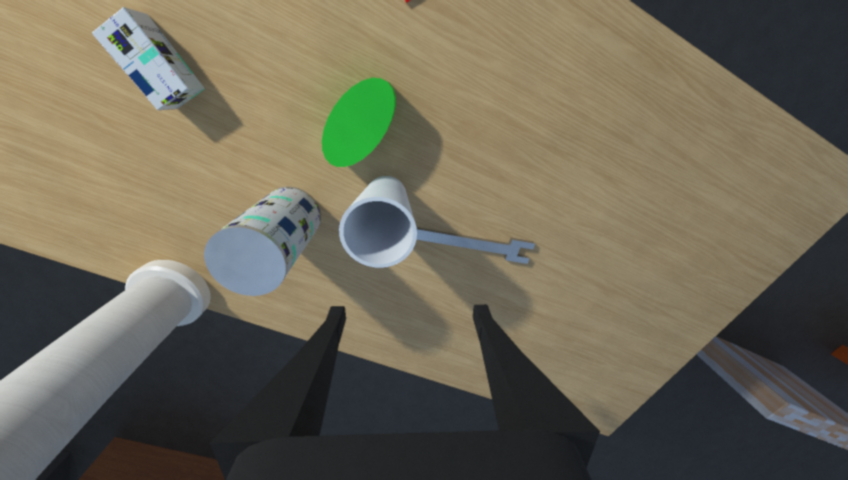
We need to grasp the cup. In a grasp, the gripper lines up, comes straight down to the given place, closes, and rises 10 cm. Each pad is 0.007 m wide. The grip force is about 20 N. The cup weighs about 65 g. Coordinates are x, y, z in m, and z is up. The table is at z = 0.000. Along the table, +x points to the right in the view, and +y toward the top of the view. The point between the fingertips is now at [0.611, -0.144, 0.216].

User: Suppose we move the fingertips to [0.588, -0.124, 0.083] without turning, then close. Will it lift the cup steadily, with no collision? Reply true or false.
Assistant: true

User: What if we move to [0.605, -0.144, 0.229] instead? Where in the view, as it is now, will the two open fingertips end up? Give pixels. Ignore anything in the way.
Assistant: [328, 328] and [464, 326]

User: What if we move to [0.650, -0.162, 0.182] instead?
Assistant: [412, 302] and [516, 301]

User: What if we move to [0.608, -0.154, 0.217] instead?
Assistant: [341, 329] and [466, 327]

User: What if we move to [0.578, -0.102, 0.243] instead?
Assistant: [246, 276] and [415, 274]

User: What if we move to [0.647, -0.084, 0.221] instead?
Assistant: [406, 217] and [555, 217]

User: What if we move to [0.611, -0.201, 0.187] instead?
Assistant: [360, 351] and [460, 349]

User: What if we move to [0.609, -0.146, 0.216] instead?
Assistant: [342, 316] and [468, 315]

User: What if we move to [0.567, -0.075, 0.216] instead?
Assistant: [237, 197] and [391, 198]
